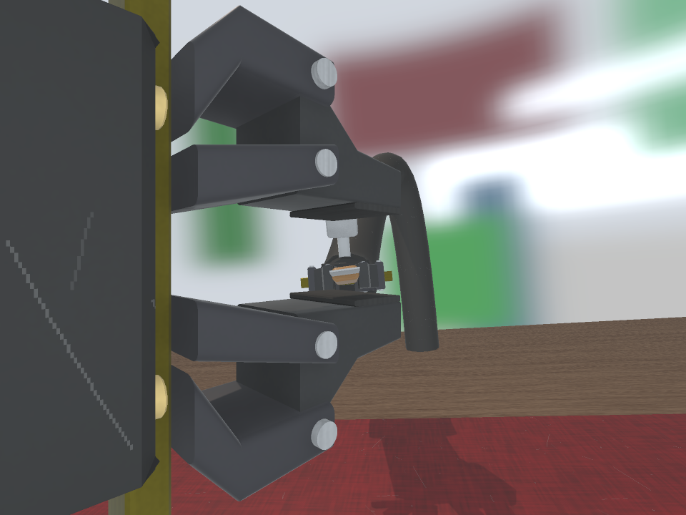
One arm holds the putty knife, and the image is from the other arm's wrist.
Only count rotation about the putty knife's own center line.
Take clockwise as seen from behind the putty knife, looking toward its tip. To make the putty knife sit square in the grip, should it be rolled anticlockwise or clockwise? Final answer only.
Anticlockwise

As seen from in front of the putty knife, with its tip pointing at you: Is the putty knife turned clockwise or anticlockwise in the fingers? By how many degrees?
Anticlockwise, 3°

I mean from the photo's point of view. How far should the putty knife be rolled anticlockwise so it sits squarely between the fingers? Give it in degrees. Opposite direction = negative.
-3
